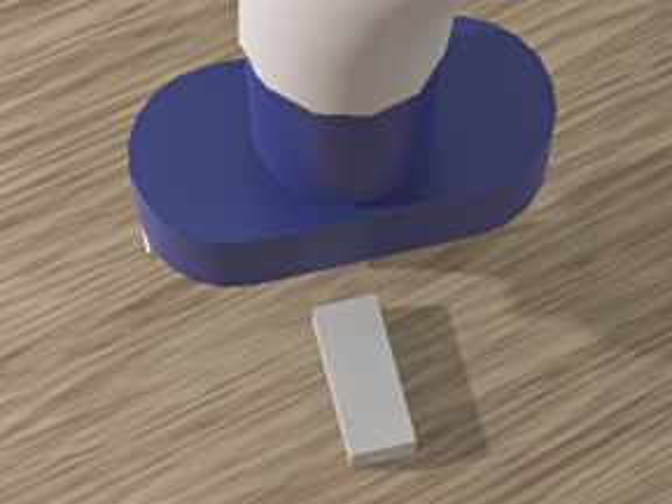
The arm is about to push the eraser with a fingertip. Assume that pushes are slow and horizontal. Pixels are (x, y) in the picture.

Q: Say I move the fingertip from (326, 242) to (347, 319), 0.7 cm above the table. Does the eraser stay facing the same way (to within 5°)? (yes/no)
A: yes
